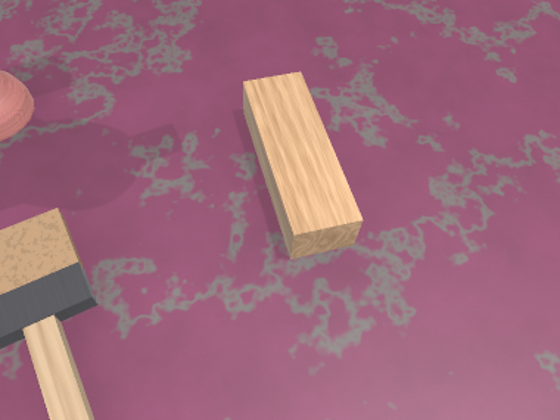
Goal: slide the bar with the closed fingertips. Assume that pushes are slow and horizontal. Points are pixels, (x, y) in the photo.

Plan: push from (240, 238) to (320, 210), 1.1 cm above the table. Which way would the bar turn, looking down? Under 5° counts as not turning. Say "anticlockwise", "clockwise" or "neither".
anticlockwise
